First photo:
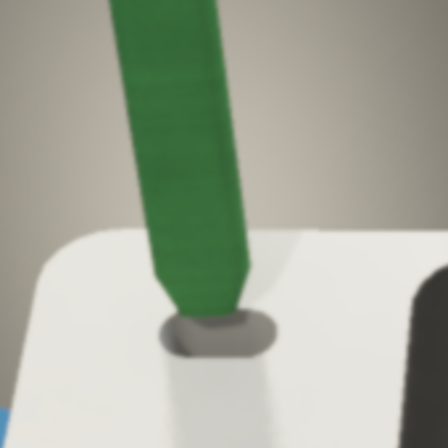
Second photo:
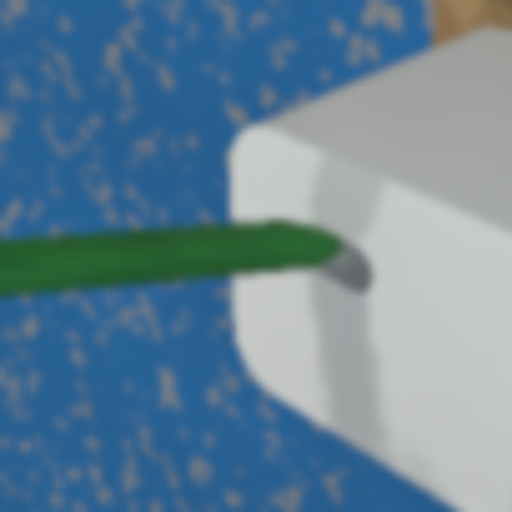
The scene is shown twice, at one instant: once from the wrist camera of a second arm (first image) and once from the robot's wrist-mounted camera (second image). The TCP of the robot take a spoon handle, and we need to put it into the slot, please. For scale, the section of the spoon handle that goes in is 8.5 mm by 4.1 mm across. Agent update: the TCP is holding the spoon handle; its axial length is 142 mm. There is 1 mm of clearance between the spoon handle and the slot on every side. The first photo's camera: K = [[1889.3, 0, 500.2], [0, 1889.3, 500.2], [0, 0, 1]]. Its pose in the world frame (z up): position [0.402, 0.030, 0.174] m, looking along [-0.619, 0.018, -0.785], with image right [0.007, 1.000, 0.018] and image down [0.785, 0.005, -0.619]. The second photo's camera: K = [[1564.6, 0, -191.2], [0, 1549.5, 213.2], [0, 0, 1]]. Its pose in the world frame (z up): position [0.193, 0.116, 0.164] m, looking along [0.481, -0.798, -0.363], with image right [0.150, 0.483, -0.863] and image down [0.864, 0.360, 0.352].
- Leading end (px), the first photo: (208, 310)
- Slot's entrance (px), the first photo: (218, 333)
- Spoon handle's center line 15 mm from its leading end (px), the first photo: (185, 150)
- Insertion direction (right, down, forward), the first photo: [-0.02, 0.62, 0.79]
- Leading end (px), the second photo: (326, 241)
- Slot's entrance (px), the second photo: (336, 259)
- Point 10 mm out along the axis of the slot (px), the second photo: (267, 293)
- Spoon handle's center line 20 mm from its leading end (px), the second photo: (182, 253)
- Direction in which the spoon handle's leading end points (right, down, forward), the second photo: [0.89, -0.05, 0.44]
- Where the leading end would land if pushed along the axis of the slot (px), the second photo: (330, 239)
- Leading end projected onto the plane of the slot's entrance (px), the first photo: (209, 314)
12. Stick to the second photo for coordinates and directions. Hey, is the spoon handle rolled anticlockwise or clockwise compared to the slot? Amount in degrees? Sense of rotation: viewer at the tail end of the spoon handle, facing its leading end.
4° anticlockwise
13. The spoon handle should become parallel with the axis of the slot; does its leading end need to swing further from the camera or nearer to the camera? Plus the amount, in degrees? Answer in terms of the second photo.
9° nearer
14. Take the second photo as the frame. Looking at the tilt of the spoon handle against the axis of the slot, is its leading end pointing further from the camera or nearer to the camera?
Further
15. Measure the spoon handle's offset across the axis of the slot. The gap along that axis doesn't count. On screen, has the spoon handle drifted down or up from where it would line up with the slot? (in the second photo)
Up
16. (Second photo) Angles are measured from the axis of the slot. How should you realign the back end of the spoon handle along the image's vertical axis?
Tilt it down
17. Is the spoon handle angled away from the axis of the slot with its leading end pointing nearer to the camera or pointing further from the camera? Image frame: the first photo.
Nearer
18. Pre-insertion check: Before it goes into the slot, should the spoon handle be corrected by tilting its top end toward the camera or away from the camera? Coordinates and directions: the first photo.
Its top end should be tilted 18° toward the camera.
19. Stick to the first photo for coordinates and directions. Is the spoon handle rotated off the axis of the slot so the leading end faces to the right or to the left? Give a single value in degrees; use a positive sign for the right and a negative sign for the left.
0
